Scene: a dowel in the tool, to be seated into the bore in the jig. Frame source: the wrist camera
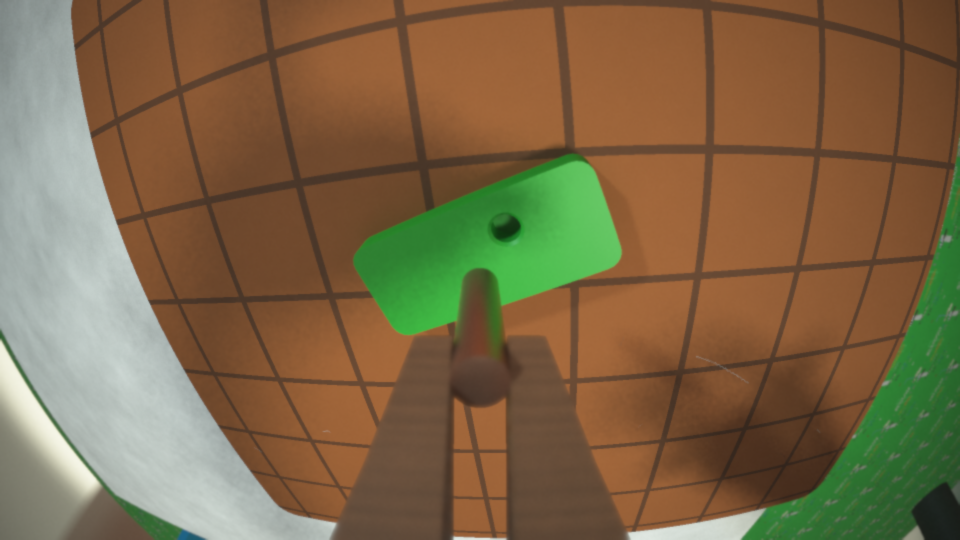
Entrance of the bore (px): [506, 229]
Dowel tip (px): [480, 285]
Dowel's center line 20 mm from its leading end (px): [480, 314]
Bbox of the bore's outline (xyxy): [490, 215, 521, 243]
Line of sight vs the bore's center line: 23°
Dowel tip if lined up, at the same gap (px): [501, 276]
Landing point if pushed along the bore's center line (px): [489, 237]
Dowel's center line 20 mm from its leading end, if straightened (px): [471, 329]

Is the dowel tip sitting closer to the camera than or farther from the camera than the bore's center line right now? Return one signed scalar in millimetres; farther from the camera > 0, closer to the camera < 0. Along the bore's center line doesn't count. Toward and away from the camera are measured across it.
3.7

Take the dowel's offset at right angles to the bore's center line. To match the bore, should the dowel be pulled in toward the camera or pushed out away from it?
Pulled in

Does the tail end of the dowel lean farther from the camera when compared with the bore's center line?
No

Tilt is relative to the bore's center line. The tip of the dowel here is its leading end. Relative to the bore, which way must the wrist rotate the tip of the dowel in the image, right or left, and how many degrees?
Right, 4 degrees
